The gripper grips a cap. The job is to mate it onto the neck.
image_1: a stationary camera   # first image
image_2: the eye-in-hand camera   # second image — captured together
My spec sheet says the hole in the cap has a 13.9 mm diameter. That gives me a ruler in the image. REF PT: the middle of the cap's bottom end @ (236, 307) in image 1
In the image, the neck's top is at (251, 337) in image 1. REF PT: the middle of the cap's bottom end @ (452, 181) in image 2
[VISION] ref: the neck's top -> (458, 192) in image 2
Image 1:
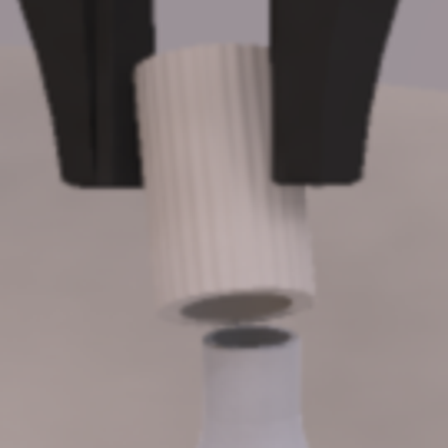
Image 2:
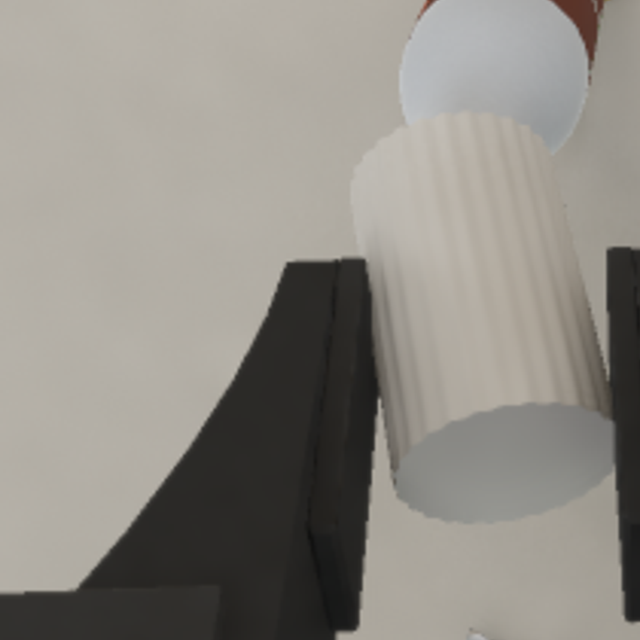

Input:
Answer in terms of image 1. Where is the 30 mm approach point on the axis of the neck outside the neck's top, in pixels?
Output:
(248, 104)

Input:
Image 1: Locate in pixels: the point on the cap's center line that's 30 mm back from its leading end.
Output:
(214, 78)

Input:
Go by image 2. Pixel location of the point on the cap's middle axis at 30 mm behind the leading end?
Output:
(506, 451)

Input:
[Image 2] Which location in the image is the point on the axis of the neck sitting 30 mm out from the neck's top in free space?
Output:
(406, 355)

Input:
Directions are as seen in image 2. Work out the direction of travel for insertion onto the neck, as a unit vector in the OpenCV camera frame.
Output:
[0.10, -0.48, 0.87]

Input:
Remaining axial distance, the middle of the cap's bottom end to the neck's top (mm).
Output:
4.8 mm

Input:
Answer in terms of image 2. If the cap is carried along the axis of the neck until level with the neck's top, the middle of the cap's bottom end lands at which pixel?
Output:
(459, 159)

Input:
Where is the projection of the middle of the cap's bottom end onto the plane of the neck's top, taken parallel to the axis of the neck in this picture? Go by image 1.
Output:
(237, 344)

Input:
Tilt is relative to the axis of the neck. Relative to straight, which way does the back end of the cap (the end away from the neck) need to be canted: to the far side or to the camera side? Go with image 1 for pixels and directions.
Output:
Camera side

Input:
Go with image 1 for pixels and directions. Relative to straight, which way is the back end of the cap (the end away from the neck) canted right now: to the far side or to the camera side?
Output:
Far side

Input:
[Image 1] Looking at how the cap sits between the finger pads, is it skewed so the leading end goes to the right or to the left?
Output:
Right

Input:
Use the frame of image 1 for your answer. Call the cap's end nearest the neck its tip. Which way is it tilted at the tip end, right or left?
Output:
right

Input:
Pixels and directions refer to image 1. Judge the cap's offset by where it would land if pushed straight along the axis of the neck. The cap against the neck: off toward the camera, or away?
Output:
toward the camera
